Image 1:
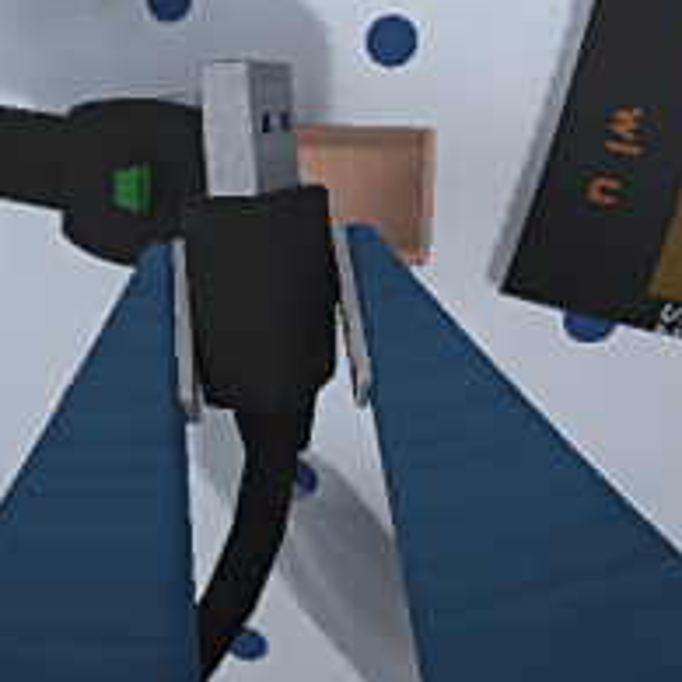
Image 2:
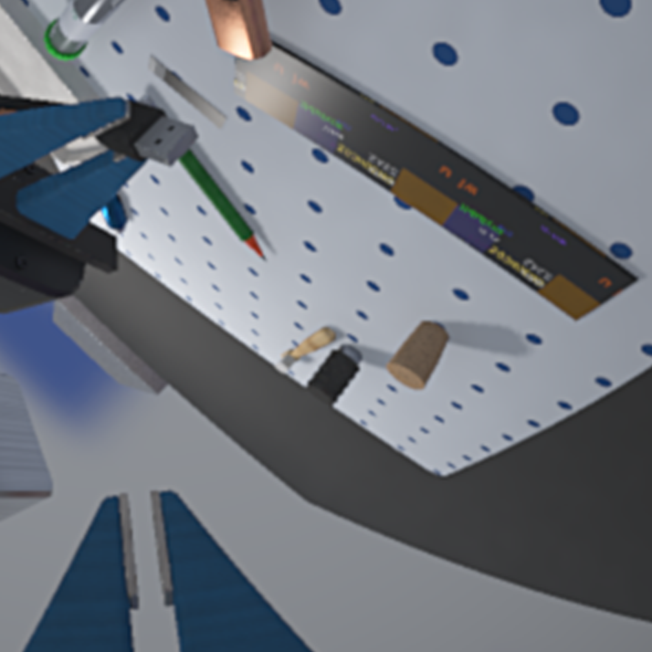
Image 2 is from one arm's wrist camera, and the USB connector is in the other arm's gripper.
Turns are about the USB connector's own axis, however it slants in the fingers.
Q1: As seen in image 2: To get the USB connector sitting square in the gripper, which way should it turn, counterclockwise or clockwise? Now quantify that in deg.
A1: 20° counterclockwise
